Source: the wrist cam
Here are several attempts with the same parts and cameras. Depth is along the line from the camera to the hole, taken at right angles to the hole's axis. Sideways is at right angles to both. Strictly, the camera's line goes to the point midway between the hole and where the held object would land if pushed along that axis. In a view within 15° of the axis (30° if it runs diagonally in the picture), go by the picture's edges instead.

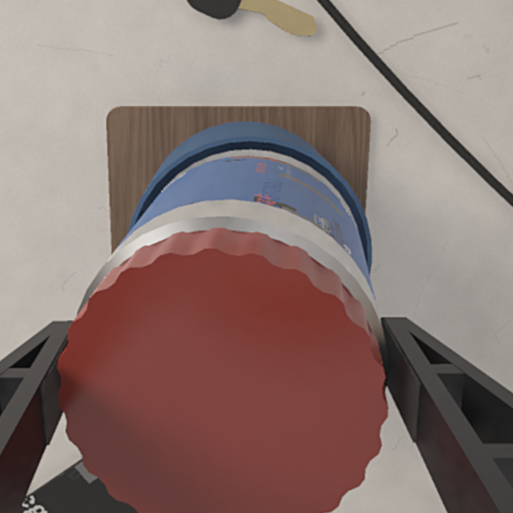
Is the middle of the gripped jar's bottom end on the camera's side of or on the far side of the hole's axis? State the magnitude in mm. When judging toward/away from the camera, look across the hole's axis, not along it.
camera's side, 2.9 mm
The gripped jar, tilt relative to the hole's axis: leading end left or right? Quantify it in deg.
right, 6.8°
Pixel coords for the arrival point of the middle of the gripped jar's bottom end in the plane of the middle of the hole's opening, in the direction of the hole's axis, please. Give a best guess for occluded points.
(249, 250)

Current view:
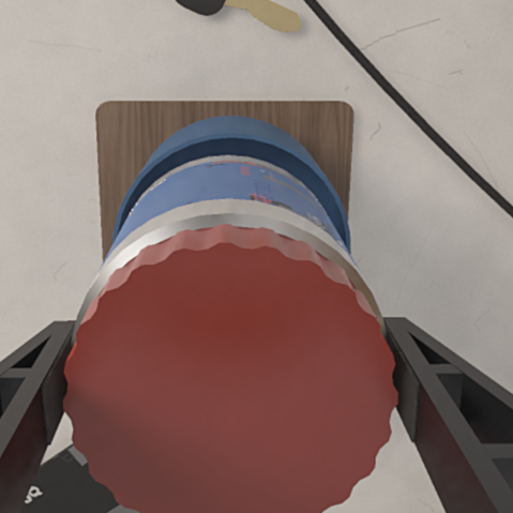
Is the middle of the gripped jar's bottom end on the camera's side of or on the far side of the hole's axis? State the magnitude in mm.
camera's side, 0.9 mm
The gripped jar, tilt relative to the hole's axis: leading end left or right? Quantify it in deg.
left, 0.3°
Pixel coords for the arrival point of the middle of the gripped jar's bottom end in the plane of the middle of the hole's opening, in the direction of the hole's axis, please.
(227, 249)

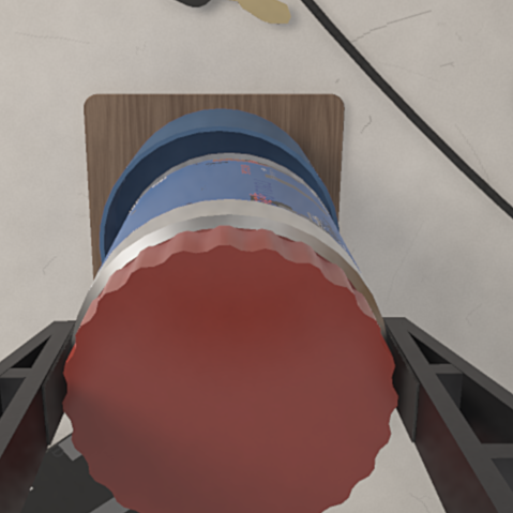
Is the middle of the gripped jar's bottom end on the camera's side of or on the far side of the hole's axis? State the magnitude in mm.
far side, 0.4 mm
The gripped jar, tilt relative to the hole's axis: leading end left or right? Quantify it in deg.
right, 0.1°
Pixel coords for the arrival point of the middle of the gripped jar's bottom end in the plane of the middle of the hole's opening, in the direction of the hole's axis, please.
(228, 248)

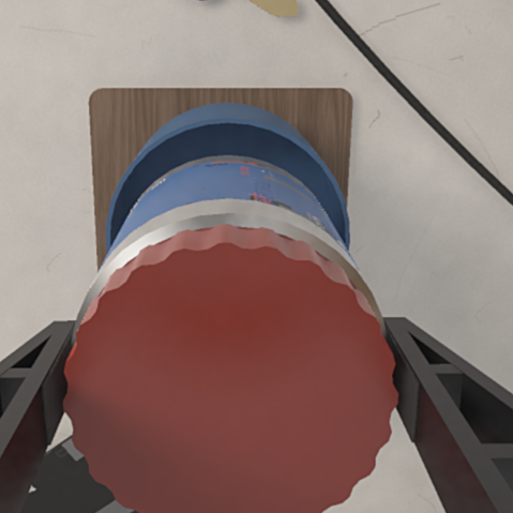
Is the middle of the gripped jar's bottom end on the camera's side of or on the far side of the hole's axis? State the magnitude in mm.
far side, 4.0 mm
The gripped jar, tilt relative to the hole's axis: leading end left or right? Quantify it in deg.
left, 0.1°
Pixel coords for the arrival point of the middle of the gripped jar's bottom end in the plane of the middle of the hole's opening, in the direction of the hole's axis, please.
(227, 253)

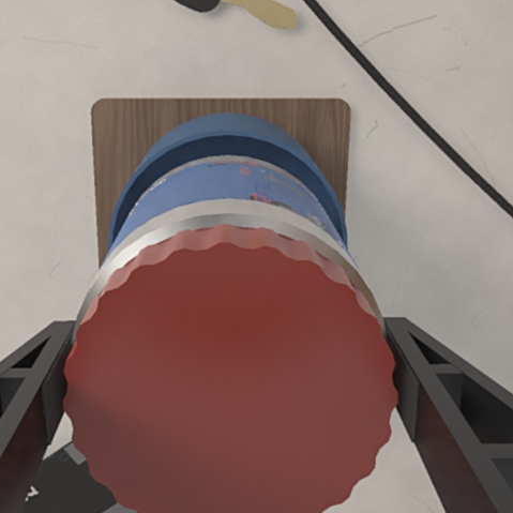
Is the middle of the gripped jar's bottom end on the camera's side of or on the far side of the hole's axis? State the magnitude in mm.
0.0 mm
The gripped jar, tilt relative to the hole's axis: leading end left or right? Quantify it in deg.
0.0°
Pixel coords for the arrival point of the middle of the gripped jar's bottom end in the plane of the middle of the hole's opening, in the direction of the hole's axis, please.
(227, 250)

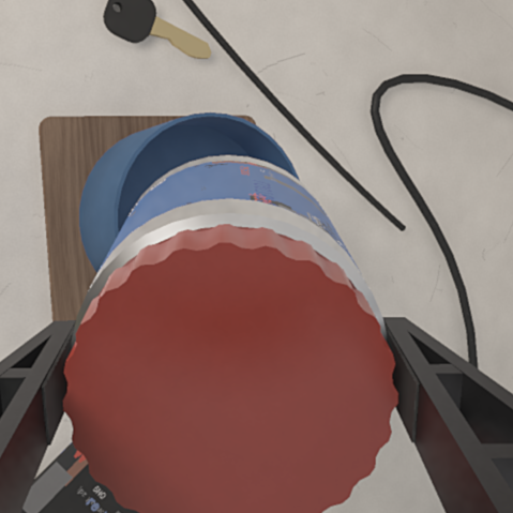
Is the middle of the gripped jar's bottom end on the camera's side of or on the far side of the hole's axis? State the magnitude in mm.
camera's side, 12.3 mm
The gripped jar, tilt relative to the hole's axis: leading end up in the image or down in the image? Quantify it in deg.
up, 16.7°
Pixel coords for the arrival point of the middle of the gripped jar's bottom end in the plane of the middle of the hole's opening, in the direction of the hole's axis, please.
(182, 254)

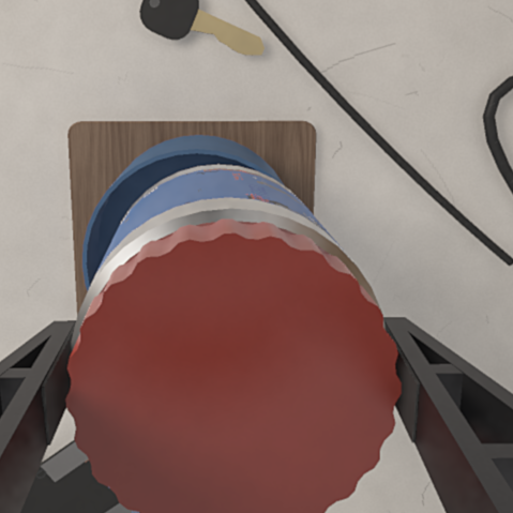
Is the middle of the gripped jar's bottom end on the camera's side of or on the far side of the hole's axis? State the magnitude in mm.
camera's side, 3.3 mm
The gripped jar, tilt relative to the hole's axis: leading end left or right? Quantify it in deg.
left, 1.4°
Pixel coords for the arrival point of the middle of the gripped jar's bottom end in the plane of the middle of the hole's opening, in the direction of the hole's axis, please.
(217, 254)

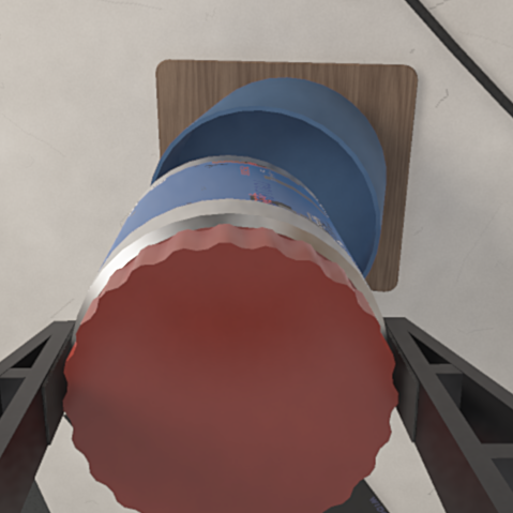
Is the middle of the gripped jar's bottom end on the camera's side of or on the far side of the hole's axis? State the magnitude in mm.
far side, 7.5 mm
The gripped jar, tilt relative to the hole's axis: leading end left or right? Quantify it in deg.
left, 9.7°
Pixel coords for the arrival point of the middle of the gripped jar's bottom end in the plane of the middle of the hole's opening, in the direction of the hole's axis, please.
(241, 237)
